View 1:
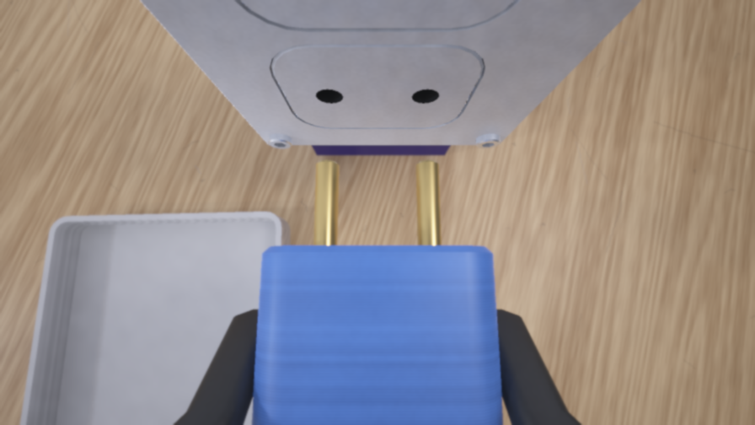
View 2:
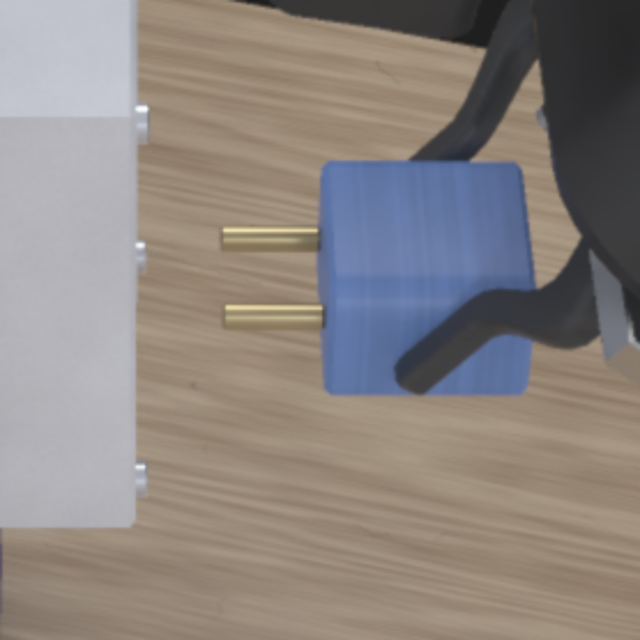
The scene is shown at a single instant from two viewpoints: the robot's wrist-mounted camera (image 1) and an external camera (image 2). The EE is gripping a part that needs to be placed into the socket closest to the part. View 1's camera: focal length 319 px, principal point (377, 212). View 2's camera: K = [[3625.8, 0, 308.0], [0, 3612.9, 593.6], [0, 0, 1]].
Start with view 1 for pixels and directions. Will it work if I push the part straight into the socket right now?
Yes. It's lined up and straight, so slide it straight in.
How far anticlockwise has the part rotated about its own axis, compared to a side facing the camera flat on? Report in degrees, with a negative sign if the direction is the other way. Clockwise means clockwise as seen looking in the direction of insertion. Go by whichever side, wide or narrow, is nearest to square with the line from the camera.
0
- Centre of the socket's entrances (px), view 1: (377, 96)
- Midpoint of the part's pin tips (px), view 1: (377, 162)
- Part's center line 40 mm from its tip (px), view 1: (377, 389)
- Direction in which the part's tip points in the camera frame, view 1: [0.00, -0.99, 0.17]
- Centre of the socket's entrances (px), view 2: (135, 276)
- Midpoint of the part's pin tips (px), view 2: (220, 277)
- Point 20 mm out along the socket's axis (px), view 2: (260, 277)
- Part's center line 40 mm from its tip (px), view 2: (468, 278)
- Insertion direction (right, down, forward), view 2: [-1.00, 0.00, -0.05]
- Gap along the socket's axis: 13.7 mm
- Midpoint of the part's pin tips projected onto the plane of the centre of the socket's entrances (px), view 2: (135, 276)
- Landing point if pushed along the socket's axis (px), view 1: (377, 96)
